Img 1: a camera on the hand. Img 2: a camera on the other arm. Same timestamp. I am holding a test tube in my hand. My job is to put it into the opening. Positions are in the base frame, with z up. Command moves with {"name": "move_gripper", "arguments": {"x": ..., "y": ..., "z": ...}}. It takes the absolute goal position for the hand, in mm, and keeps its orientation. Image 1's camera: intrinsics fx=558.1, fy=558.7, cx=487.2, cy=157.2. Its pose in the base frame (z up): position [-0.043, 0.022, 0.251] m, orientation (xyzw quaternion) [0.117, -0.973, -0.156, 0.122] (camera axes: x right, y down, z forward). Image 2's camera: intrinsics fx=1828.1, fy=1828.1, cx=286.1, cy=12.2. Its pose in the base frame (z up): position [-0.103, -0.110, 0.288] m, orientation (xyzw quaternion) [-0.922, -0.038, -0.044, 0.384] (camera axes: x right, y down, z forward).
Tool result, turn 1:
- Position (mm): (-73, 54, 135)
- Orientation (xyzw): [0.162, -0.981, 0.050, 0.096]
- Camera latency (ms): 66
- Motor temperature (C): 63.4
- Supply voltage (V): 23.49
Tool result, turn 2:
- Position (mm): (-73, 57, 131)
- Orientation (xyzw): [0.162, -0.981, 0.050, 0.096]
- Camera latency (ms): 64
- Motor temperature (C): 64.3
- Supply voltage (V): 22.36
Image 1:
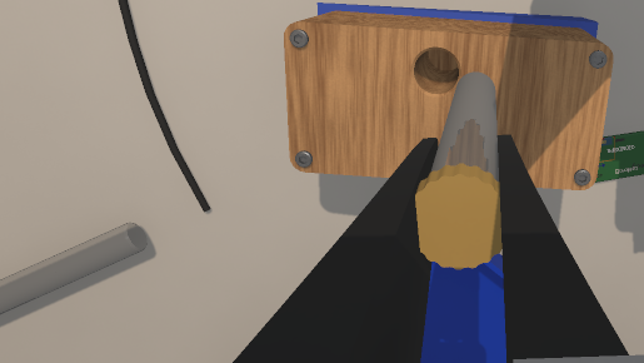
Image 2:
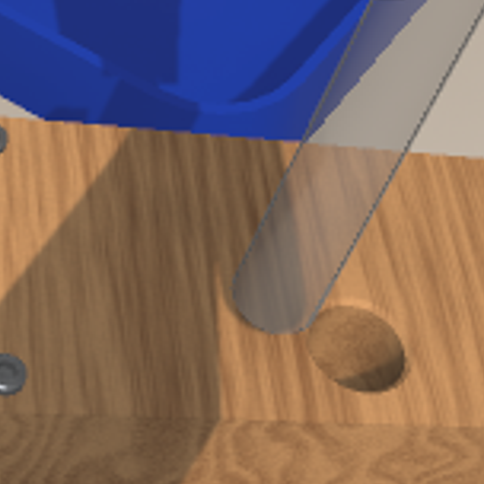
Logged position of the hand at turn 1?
(-73, 54, 135)
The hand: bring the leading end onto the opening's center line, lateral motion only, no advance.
{"name": "move_gripper", "arguments": {"x": -59, "y": 55, "z": 128}}
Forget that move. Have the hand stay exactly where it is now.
{"name": "move_gripper", "arguments": {"x": -73, "y": 57, "z": 131}}
